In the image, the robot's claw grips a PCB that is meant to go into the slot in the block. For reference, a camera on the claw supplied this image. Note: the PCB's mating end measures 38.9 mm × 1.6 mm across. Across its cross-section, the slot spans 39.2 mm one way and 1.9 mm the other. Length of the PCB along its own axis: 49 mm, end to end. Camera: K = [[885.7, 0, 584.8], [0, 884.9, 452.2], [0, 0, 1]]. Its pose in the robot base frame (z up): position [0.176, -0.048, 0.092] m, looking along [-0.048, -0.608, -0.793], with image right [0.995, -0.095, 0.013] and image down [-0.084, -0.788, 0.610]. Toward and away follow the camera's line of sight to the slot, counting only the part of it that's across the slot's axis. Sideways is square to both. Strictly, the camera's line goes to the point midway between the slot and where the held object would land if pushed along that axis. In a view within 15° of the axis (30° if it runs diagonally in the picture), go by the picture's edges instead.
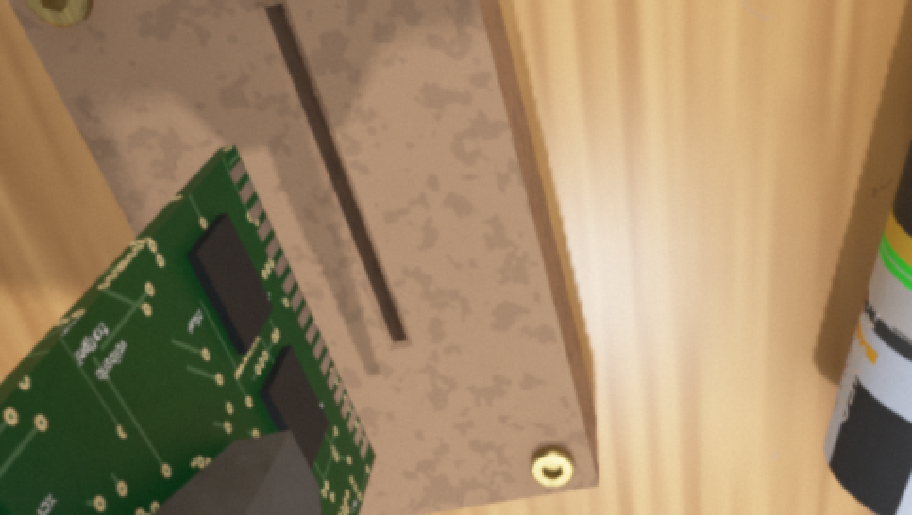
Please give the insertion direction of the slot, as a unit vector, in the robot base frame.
[0.00, 0.00, -1.00]
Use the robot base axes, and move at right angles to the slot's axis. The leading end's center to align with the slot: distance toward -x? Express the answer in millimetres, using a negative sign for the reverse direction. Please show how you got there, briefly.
Move to the right ≈ -2.5 mm, along [0.78, -0.62, 0.00]
Move further from the camera ≈ -10.4 mm, along [-0.62, -0.78, 0.00]
x: -2.5 × 0.78 + -10.4 × -0.62 = 4.5 mm
Final answer: -4.5
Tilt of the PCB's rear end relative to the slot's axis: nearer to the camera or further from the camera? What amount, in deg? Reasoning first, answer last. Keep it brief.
If it were straight, the PCB would be seen about 33° from end-on
It's seen about 33° from end-on
Its rear end leans 33 - 33 = 0°
Final answer: 0°
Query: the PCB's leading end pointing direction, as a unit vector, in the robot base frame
[0.00, 0.00, -1.00]
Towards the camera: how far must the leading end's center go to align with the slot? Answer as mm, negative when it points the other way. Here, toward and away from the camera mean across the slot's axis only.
10.4
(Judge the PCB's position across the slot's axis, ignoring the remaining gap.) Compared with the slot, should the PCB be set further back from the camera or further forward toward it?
Further forward
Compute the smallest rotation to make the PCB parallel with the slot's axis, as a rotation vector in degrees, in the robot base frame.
[0, 0, 0]
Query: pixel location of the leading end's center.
[307, 319]
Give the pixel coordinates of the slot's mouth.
[343, 195]
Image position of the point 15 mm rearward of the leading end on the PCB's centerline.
[270, 395]
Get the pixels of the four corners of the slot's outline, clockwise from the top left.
[262, 8], [280, 4], [406, 342], [392, 345]
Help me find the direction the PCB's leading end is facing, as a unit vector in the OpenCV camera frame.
[-0.01, -0.61, 0.79]
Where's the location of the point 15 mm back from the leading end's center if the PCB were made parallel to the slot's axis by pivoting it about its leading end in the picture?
[270, 395]
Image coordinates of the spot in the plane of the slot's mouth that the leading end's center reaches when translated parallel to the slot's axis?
[327, 277]
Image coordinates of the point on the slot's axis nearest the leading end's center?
[323, 232]
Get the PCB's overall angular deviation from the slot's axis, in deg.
0
